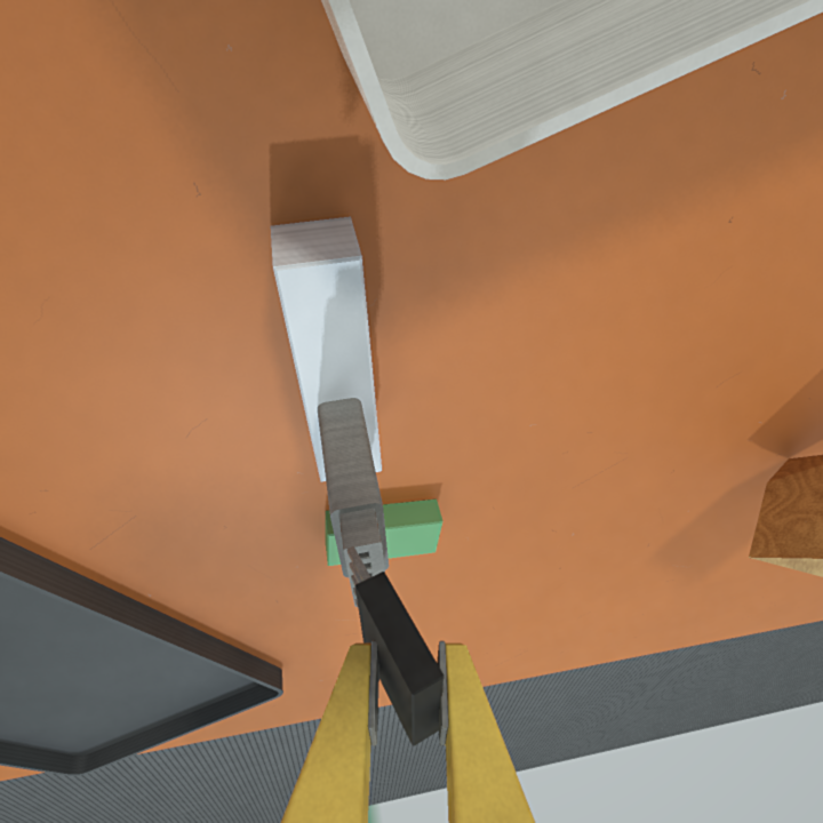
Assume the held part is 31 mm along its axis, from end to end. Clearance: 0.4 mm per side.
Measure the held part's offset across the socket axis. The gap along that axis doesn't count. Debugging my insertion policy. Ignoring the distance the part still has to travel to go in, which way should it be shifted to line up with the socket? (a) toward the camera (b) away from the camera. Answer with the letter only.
b
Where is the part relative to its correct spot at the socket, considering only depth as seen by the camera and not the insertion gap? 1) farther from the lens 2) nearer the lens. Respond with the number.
2
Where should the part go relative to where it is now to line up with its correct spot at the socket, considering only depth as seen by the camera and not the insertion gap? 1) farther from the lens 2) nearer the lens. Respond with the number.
1
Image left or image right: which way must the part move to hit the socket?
Image right
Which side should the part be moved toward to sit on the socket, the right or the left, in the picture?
right
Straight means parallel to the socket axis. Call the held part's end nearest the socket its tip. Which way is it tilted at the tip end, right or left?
left
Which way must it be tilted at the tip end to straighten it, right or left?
right
